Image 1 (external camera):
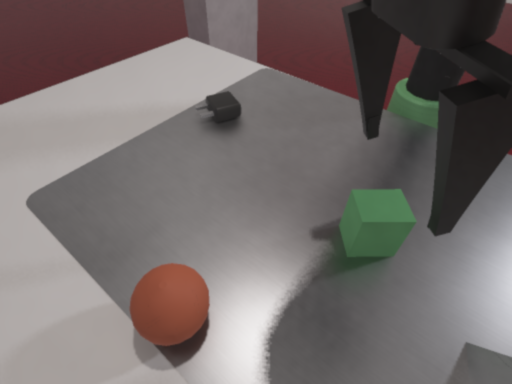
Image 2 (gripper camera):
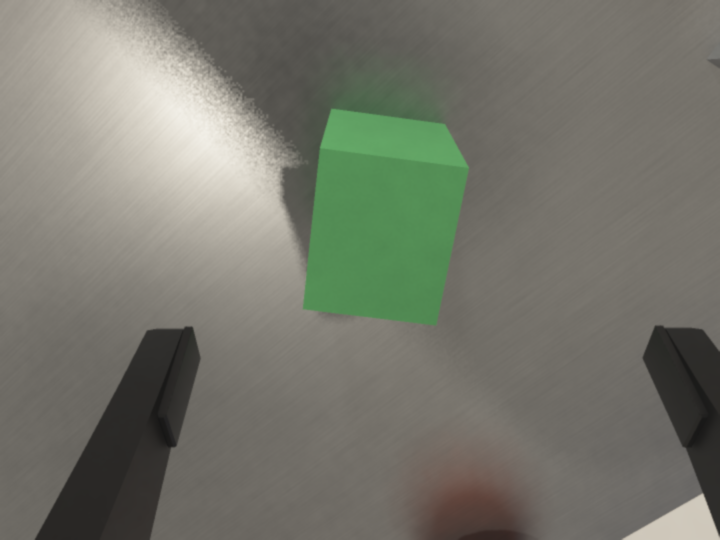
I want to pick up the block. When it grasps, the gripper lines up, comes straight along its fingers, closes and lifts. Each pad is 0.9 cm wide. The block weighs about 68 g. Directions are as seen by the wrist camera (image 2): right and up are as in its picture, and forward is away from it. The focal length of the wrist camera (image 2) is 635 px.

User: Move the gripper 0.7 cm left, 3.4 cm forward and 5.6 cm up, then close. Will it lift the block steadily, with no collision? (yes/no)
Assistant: no
